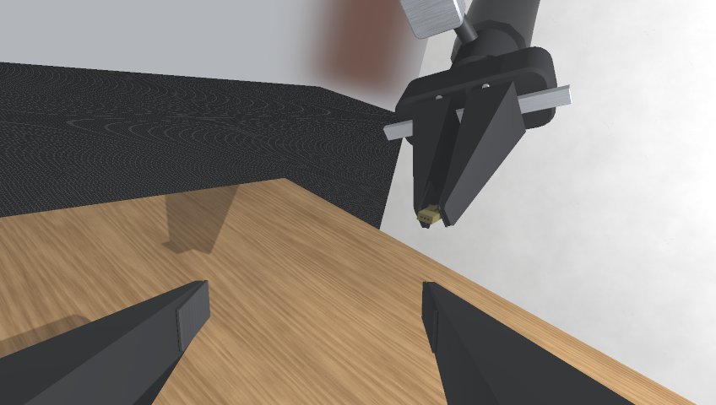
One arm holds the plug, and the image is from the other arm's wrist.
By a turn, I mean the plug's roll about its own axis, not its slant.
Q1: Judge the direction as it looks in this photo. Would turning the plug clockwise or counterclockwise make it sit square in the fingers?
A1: Counterclockwise
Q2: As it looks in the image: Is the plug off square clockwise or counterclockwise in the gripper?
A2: Clockwise
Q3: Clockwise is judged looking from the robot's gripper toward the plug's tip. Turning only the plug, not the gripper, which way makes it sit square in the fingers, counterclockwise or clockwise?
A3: Clockwise
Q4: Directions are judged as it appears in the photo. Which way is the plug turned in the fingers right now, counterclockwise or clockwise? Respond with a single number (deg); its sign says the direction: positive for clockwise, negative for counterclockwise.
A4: +24
